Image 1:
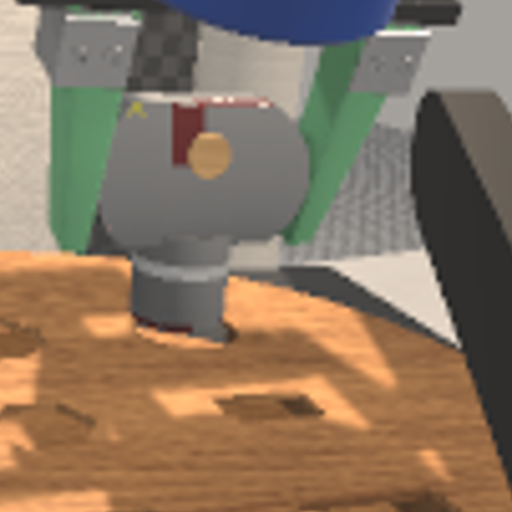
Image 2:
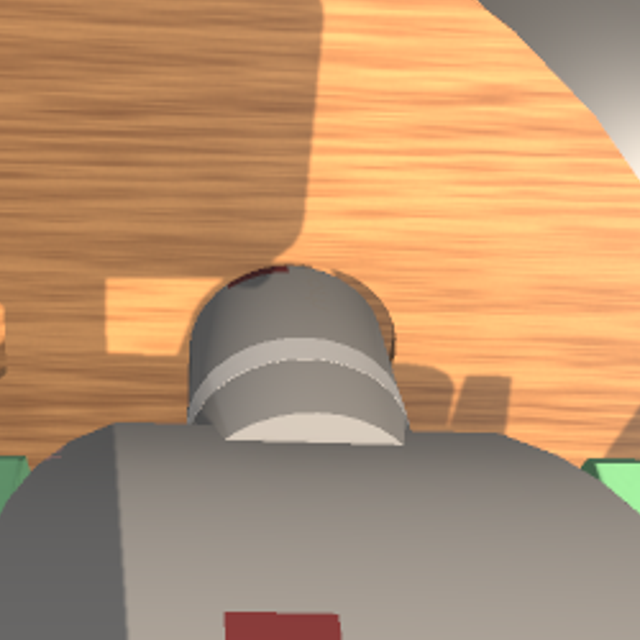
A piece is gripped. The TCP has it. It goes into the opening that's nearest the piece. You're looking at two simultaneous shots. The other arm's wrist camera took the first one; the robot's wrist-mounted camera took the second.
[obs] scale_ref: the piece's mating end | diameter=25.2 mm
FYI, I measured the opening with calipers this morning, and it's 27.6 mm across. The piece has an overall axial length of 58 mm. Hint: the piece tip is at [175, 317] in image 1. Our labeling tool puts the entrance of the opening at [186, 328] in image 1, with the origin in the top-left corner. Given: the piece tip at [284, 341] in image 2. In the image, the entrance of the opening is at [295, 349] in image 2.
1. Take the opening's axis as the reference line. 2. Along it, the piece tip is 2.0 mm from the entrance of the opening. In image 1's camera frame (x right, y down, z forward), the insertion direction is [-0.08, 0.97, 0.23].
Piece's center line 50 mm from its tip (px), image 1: [192, 130]
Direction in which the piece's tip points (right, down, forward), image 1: [-0.08, 0.97, 0.22]
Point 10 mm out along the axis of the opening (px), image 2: [303, 406]
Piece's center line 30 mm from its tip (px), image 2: [312, 556]
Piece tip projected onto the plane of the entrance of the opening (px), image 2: [283, 331]
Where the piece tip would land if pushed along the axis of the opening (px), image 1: [175, 324]

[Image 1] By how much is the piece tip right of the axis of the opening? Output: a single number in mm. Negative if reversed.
-3

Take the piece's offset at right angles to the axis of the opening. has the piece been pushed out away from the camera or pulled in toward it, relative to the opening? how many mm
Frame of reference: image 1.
pushed out away from the camera, 2 mm

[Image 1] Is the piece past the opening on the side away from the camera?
Yes

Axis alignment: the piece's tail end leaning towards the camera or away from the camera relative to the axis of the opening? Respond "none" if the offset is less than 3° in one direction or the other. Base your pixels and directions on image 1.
none

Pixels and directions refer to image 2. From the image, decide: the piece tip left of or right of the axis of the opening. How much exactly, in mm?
Left, 1 mm

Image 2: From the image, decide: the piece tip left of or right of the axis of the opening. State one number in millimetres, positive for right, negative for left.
-1

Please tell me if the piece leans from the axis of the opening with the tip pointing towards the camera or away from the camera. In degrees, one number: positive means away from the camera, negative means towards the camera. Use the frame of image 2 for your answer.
0

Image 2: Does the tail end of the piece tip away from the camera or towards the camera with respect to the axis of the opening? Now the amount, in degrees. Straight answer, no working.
0°
